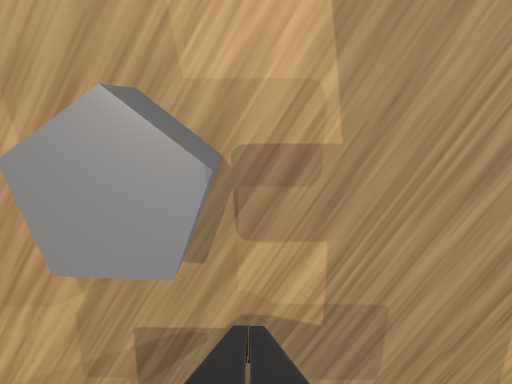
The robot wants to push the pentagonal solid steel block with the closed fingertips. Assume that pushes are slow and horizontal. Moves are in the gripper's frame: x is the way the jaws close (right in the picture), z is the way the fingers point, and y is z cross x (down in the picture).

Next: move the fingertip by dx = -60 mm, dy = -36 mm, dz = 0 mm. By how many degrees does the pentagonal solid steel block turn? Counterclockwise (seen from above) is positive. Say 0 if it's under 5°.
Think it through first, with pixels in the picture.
The push goes from (248, 329) to (78, 240).
In the picture, it goes mostly left.
The center of mass is at (125, 186).
The push's line passes below the center of mass.
Pushing left, below the center of mass, turns it clockwise.
Answer: -17
